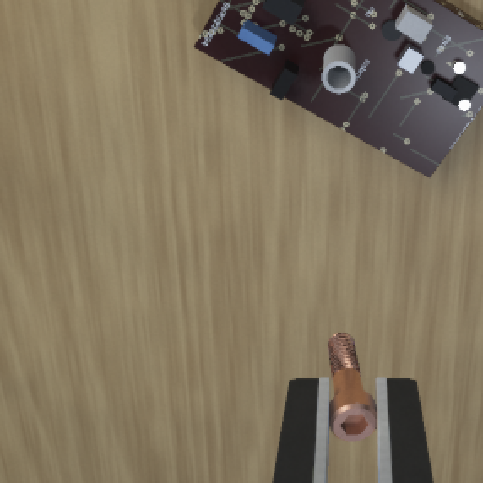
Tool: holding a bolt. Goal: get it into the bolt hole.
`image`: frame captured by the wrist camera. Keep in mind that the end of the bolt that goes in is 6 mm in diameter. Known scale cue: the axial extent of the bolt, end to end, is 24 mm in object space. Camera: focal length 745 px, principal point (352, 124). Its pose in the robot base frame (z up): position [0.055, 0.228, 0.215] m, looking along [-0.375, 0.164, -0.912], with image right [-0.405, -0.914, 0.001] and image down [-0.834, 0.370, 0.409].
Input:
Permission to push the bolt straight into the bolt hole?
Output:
No. Swing the bolt's tail end 7 degrees left and 2 degrees away from the camera, pivoting on its leading end. Shift the bolt 2.4 mm left and 38.6 mm toward the camera. Then guide it straight in.
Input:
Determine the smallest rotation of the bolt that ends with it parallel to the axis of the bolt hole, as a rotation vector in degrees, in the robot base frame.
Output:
[-7, 1, 0]
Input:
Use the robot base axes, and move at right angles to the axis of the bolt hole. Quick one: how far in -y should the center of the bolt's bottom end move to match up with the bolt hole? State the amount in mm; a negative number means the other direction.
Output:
14.7
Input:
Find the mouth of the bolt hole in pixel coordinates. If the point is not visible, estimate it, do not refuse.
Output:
(338, 77)
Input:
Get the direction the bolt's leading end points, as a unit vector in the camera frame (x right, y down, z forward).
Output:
[-0.12, -0.37, 0.92]
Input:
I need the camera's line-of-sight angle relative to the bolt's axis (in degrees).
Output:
39 degrees
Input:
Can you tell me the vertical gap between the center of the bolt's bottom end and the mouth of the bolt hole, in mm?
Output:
60.7 mm
